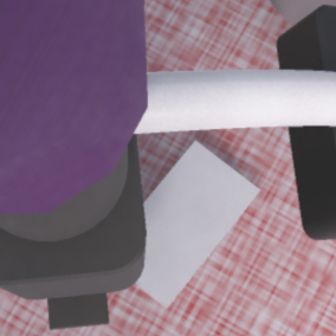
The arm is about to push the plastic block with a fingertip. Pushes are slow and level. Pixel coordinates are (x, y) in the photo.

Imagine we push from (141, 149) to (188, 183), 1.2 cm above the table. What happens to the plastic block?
It slides, and turns clockwise by about 25° (seen from above).
